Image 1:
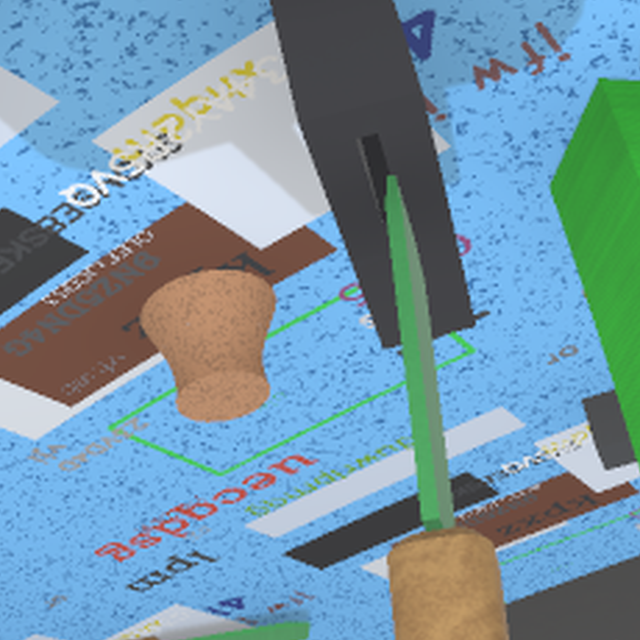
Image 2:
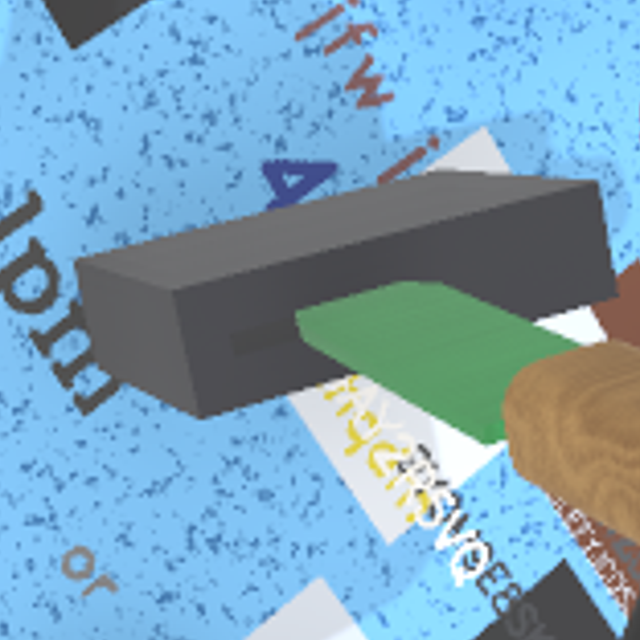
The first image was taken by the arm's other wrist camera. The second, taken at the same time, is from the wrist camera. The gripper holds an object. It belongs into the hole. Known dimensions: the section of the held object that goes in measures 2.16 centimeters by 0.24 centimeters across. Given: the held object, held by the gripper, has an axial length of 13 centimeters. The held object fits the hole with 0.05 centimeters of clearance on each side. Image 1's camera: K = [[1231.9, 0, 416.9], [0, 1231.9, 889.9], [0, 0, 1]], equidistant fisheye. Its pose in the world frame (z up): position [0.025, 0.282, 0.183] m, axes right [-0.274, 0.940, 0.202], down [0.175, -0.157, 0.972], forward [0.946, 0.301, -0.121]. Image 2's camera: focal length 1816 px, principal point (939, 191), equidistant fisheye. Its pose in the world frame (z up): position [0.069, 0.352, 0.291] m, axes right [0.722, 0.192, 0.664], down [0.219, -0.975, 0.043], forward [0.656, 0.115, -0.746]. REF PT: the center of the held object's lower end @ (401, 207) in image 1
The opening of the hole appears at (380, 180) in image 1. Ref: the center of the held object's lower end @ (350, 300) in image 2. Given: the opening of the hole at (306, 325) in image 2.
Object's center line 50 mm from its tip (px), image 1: (434, 475)
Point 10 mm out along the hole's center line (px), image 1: (392, 227)
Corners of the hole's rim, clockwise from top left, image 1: (355, 138), (377, 133), (403, 218), (382, 223)
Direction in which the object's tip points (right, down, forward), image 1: [-0.10, -0.99, 0.13]
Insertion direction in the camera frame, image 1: [-0.20, -0.97, 0.12]
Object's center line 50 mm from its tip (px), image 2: (518, 384)
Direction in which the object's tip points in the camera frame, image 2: [-0.66, -0.15, 0.74]
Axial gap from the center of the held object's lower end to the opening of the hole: 1.0 mm
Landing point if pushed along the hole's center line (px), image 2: (347, 299)
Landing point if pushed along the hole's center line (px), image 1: (399, 202)

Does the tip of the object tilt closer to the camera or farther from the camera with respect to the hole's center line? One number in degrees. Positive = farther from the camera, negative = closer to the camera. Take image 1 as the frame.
1.0

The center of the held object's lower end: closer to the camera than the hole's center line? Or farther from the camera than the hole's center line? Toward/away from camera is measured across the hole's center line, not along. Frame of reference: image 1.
Farther

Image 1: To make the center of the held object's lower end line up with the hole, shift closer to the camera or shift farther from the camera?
Closer

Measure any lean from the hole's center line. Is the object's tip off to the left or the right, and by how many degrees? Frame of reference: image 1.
The right, 5.9°

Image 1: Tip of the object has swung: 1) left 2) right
2

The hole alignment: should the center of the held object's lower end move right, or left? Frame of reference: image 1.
Left

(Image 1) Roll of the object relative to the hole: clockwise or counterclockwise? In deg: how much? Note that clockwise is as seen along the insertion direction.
Counterclockwise, 0.6°
